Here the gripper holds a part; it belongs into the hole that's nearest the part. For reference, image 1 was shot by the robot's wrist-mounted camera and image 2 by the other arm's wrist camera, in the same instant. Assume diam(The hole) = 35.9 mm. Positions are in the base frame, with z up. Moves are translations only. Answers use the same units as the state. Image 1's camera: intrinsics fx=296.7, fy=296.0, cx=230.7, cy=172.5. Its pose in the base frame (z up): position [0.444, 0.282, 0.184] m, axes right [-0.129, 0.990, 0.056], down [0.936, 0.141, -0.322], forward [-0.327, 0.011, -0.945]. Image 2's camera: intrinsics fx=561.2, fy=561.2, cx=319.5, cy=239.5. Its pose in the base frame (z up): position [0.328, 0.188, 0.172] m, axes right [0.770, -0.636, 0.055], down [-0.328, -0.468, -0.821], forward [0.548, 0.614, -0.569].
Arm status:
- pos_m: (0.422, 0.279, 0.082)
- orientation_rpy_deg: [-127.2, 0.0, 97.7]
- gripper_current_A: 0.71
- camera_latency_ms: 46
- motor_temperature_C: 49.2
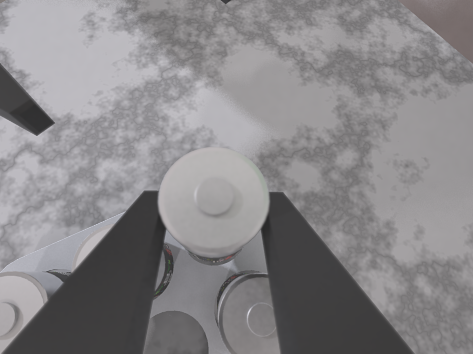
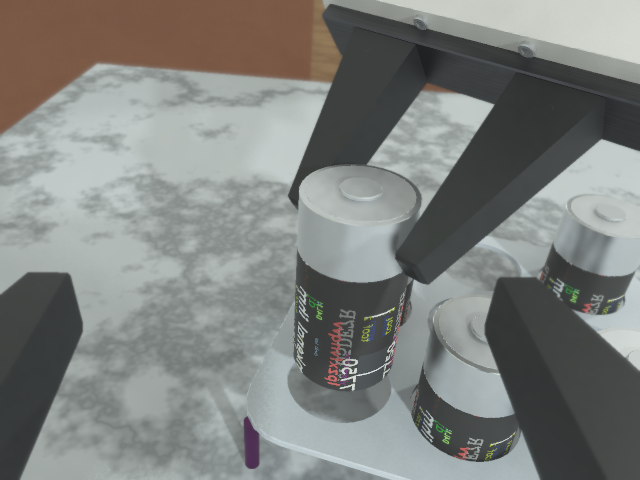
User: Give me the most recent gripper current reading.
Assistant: 0.71 A

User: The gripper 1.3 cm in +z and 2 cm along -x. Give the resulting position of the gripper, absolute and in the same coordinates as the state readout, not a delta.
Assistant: (0.402, 0.279, 0.095)
